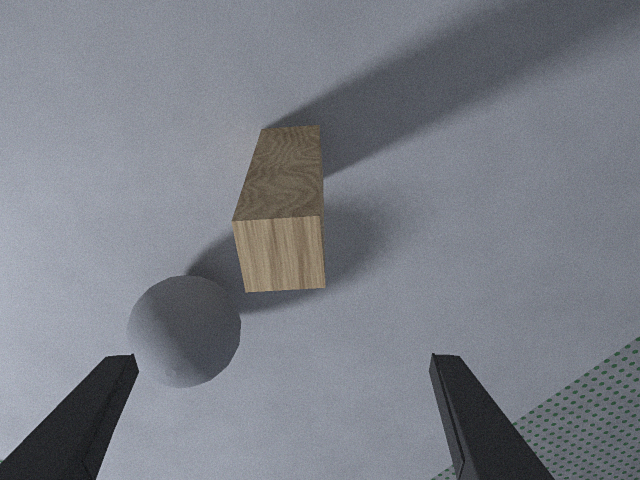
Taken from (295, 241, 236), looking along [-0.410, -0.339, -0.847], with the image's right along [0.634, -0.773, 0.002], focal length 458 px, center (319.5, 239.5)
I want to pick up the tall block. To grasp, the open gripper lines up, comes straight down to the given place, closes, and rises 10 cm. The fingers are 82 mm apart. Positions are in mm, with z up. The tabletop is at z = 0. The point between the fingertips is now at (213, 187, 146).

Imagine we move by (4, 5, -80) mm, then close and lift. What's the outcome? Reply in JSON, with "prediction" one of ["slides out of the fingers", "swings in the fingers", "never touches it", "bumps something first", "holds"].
{"prediction": "holds"}
